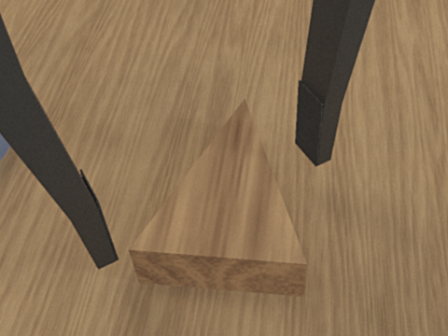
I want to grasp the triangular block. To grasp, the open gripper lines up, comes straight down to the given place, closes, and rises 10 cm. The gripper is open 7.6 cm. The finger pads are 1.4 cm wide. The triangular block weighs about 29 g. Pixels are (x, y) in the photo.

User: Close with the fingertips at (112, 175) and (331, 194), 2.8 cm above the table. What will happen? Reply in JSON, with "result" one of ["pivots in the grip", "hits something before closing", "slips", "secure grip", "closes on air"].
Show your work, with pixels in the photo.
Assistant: Way in: clear.
Between the pads: nothing. They close 0.7 cm short of it.
Answer: {"result": "closes on air"}
